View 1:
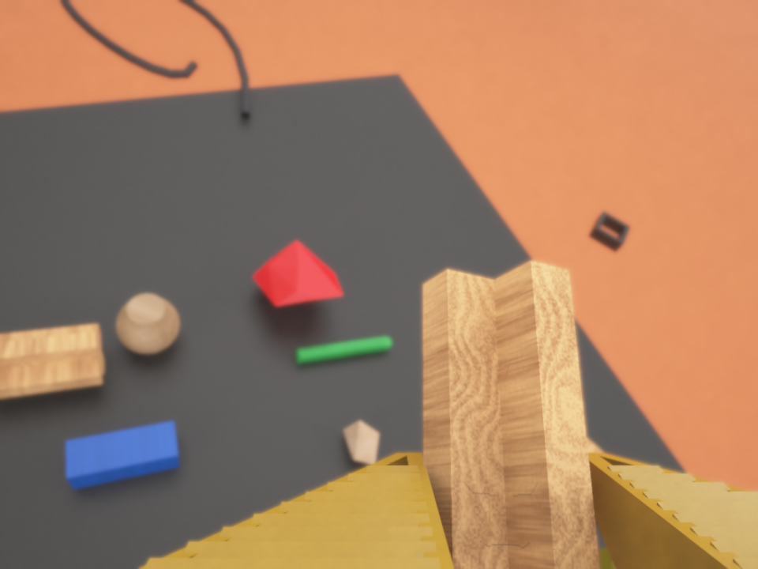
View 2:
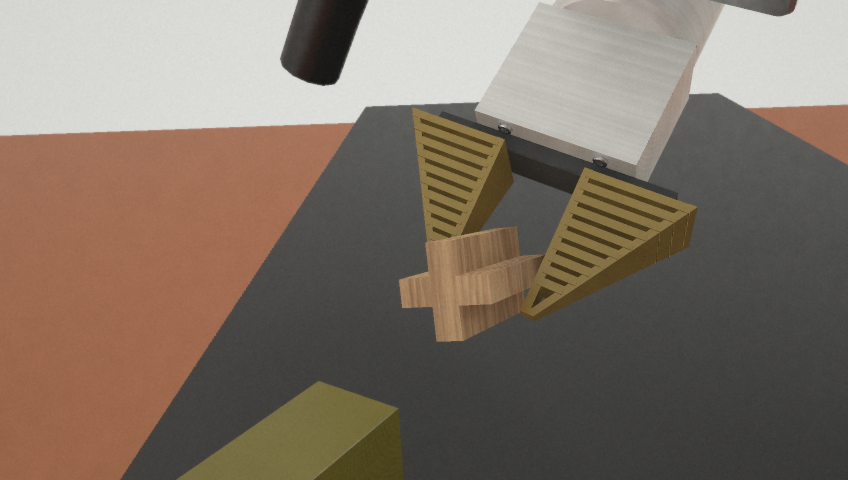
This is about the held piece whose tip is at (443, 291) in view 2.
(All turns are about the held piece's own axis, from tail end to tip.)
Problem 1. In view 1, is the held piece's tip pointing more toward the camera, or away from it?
Away
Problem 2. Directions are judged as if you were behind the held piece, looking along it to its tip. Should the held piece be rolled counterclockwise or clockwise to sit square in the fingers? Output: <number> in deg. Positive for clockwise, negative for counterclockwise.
-26
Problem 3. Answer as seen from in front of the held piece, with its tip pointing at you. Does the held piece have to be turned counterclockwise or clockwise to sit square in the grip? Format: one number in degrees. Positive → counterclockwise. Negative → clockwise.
-26
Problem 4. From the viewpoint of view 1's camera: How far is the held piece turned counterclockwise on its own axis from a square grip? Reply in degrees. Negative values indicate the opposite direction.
-26
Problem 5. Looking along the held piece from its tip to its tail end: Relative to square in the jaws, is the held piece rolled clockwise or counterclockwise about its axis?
Counterclockwise
